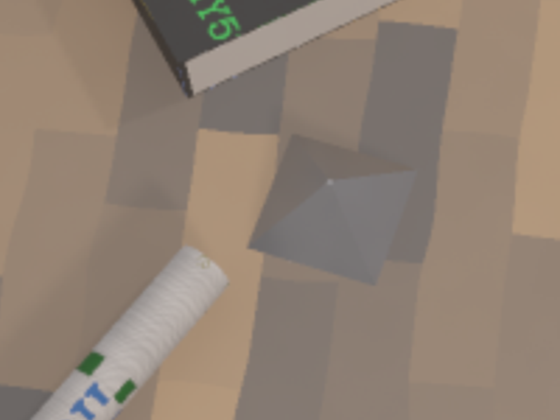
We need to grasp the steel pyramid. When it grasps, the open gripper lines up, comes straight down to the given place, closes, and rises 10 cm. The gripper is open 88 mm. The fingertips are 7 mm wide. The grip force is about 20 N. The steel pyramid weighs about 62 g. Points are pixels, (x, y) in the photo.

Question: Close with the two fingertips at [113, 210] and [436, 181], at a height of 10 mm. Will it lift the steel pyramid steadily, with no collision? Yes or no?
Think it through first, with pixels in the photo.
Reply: Way in: clear.
The fingers overlap it by 6 mm from their tips.
They meet a corner or a slope.
That's too steep for friction to hold.
Answer: No
